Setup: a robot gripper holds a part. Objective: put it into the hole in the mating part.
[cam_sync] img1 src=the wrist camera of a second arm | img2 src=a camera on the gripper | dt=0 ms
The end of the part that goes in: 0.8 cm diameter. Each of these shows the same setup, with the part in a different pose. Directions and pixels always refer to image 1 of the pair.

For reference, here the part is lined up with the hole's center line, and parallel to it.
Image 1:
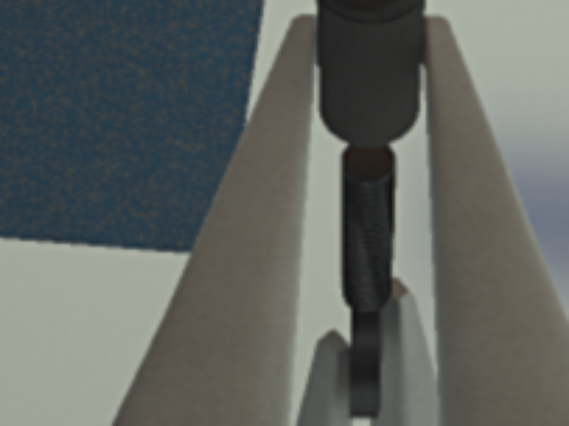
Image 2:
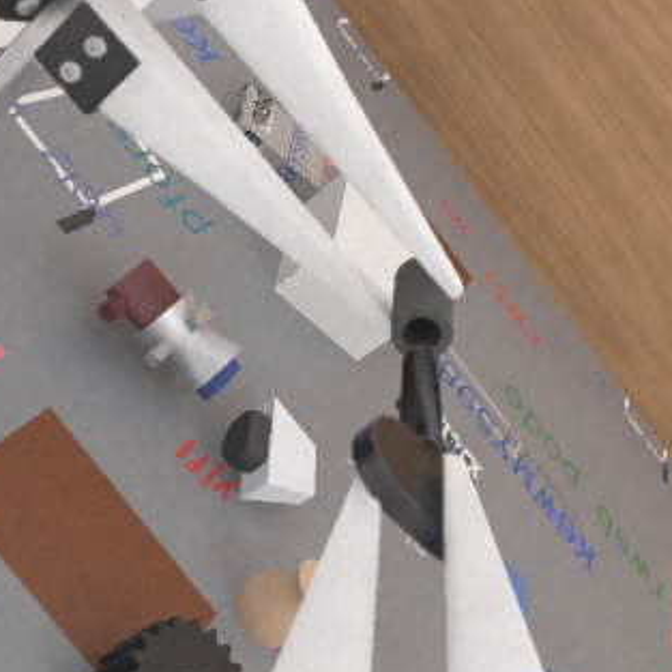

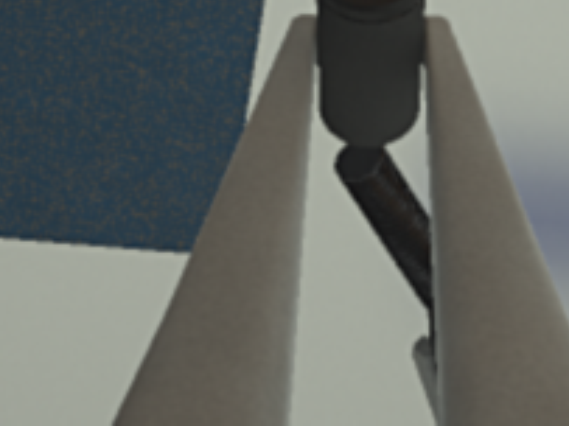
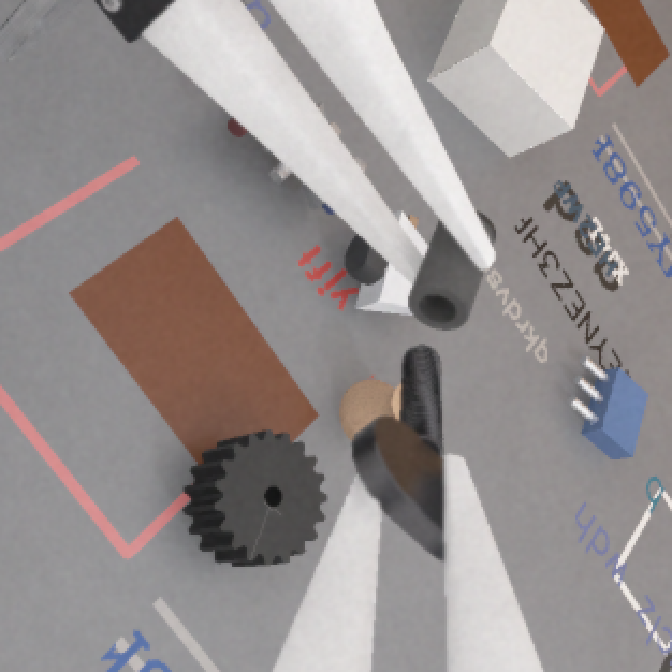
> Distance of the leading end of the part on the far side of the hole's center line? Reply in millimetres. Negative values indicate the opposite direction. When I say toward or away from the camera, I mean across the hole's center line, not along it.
2

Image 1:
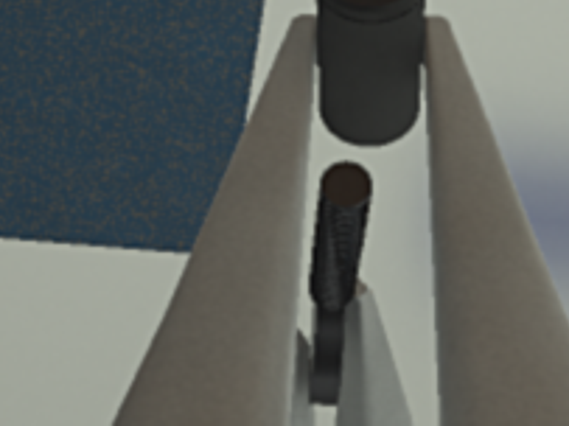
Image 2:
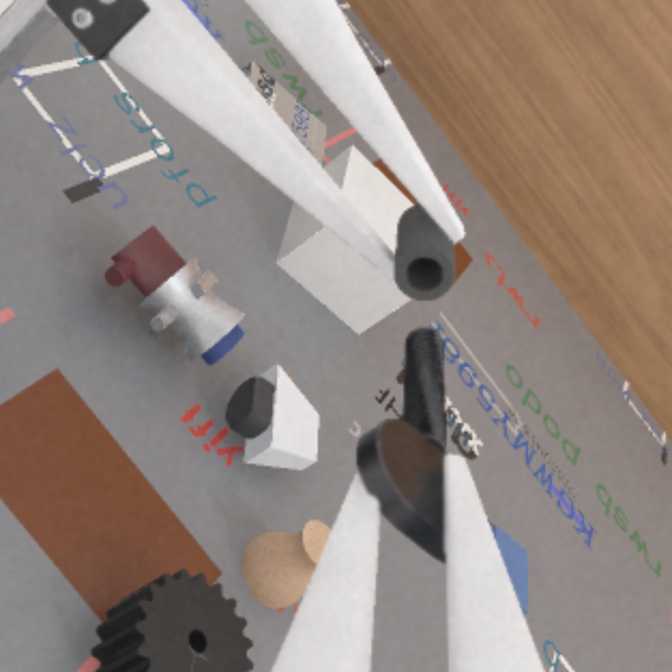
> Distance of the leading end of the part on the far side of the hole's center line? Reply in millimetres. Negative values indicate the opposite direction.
4
